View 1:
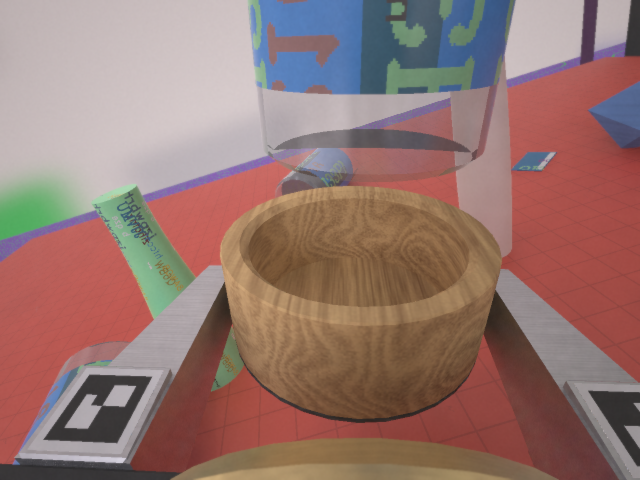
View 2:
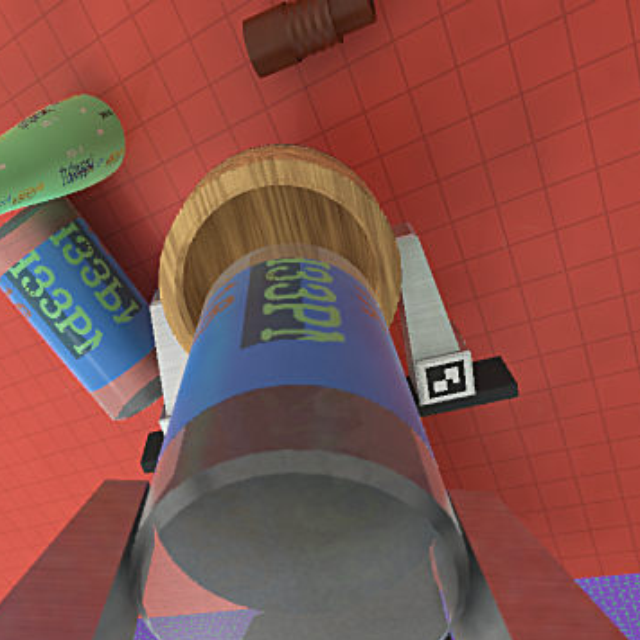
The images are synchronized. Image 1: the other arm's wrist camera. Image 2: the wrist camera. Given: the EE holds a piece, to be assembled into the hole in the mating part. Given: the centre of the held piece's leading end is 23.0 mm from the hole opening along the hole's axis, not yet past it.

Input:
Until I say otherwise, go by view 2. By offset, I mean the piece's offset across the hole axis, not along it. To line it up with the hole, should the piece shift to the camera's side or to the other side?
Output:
the camera's side

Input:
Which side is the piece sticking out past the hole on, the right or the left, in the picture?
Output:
right

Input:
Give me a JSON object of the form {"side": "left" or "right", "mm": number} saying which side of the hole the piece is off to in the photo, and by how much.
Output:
{"side": "right", "mm": 3}

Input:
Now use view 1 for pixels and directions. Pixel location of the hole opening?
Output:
(356, 232)

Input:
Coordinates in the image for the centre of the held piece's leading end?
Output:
(369, 149)

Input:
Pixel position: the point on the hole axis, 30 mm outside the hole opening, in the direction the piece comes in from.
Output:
(359, 113)

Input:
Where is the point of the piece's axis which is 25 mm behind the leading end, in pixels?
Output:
(375, 17)

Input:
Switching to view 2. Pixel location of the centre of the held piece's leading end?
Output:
(289, 330)

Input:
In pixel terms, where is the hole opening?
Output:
(278, 289)

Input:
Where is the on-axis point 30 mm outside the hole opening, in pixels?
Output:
(278, 329)

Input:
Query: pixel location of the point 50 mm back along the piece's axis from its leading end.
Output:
(292, 430)

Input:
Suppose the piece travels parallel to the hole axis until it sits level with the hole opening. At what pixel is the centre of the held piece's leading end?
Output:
(289, 299)

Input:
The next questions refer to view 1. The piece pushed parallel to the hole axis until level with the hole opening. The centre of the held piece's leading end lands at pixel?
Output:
(365, 239)

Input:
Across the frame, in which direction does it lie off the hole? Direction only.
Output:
right

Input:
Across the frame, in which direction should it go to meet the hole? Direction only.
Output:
left
